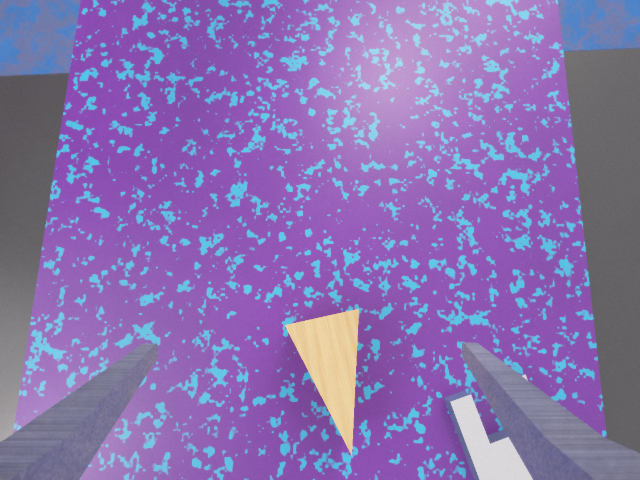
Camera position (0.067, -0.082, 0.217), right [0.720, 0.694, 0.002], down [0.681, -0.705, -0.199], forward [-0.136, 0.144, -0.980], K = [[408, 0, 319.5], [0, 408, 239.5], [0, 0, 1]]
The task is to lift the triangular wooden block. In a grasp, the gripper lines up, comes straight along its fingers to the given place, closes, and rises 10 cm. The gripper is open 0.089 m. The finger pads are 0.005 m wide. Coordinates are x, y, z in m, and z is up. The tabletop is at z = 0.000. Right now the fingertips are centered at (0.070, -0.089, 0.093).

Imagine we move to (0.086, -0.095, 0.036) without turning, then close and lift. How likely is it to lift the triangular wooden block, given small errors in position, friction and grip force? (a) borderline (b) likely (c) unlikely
a
